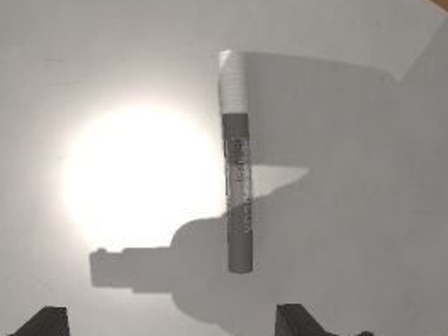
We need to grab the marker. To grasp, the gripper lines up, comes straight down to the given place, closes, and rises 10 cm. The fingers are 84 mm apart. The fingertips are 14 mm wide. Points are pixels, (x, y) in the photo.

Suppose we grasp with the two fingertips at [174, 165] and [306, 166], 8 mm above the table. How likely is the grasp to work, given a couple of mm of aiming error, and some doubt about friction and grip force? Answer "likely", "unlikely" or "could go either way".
likely
